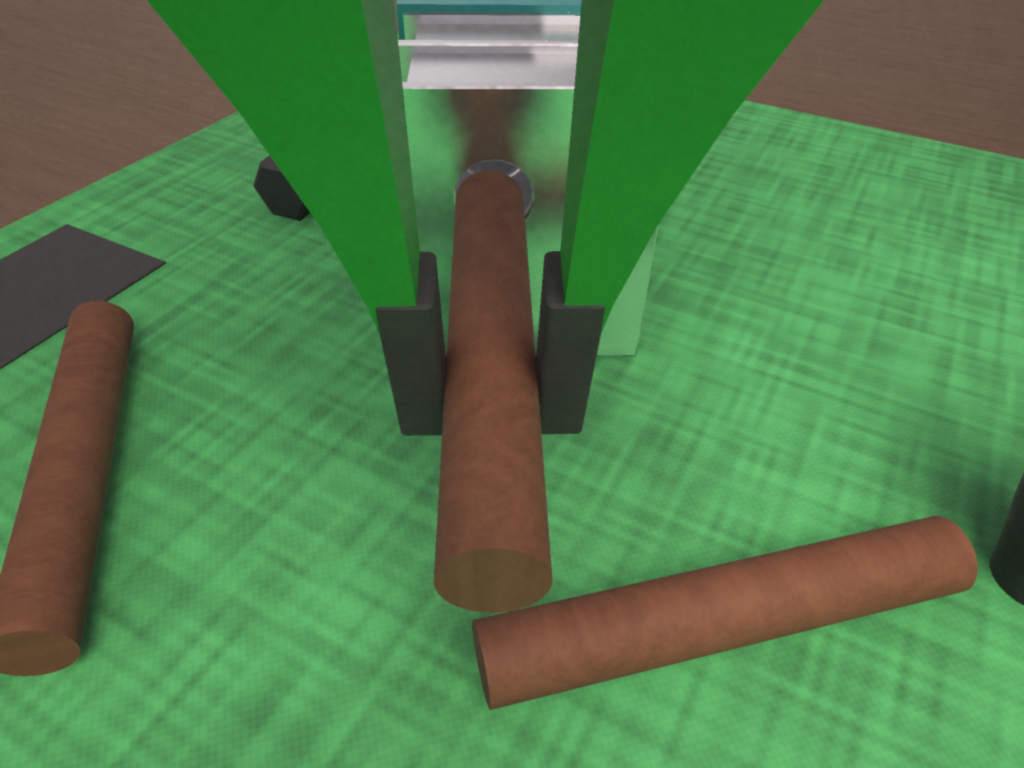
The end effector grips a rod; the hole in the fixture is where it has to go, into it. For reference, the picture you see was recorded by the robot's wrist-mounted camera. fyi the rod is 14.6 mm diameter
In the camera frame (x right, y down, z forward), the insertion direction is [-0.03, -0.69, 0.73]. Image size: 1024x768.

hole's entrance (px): (494, 197)
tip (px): (489, 201)
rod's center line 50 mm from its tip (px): (491, 356)
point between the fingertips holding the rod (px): (491, 410)
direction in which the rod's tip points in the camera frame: [-0.03, -0.69, 0.73]
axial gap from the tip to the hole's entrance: 2 mm
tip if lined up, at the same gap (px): (494, 202)
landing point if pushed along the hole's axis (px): (489, 197)
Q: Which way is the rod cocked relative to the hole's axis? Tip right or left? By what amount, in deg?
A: 0°
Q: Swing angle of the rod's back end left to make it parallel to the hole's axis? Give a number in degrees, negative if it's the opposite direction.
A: 0
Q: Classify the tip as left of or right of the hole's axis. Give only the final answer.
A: left
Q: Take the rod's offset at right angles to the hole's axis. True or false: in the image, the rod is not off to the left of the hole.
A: False
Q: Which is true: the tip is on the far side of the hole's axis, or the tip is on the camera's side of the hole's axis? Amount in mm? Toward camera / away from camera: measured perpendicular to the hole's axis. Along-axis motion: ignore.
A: 0 mm
